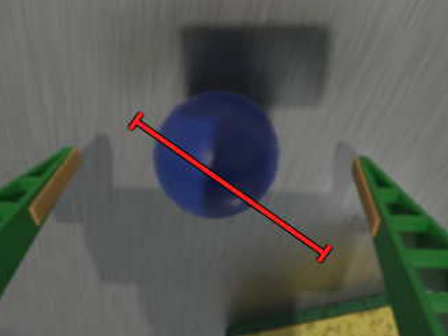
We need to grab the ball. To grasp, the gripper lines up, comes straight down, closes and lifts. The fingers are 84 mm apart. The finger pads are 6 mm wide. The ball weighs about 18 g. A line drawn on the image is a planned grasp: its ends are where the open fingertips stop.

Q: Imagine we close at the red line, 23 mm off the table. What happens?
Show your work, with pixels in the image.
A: Open fingertips: (135, 121) and (324, 253)
Way in: clear.
The fingers overlap it by 16 mm from their tips.
Width at the pads: 37 mm
Once gripped, the pads press on it about 15° from head-on.
Weight: about 18 g
Center of mass: (217, 152), 5 mm horizontally from the middle of where it's gripped
The pads can hold that.
Answer: It's held firmly, and lifts cleanly.
